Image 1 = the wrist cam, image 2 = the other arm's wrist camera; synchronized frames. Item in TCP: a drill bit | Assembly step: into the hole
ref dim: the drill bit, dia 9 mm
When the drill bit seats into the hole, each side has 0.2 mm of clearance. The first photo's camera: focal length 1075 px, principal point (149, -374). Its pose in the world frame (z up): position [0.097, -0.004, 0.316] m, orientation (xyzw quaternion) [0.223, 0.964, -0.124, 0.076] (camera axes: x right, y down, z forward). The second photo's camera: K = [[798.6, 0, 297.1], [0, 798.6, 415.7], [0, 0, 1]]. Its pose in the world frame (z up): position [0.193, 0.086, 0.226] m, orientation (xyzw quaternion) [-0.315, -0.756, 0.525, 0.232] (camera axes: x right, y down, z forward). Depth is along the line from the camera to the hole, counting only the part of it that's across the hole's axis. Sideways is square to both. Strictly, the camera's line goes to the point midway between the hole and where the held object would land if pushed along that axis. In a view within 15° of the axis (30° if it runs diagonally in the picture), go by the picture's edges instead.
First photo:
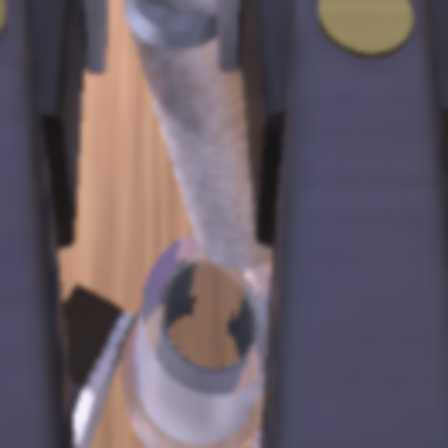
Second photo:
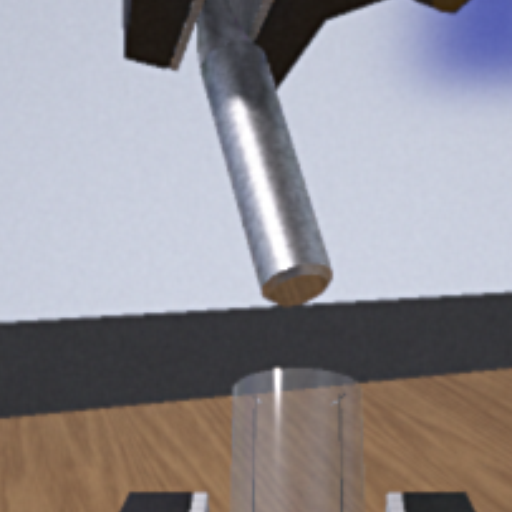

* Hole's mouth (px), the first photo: (212, 309)
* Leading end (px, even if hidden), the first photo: (242, 222)
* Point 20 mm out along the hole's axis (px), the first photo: (232, 238)
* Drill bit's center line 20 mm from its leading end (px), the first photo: (211, 103)
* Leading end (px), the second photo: (299, 290)
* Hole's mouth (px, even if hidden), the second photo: (297, 391)
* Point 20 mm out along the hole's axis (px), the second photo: (297, 232)
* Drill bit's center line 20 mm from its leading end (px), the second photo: (259, 155)
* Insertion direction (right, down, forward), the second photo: [0.00, 0.95, -0.31]
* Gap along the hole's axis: 14.2 mm
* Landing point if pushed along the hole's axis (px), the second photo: (299, 402)
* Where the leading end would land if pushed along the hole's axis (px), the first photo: (227, 273)

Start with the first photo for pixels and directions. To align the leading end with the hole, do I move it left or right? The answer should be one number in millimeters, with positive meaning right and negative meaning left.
-0.5

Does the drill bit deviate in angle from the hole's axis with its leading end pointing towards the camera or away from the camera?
Towards

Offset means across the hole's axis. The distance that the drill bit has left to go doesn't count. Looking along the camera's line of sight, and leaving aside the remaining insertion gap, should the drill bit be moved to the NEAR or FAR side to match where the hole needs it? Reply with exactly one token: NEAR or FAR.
NEAR

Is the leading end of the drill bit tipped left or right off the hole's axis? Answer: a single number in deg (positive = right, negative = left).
14

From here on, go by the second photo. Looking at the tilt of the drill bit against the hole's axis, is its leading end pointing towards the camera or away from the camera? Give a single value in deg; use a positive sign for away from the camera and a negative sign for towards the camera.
-1

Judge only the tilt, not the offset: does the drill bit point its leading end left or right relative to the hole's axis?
Right

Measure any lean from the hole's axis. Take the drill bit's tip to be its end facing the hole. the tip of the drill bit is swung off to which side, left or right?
right
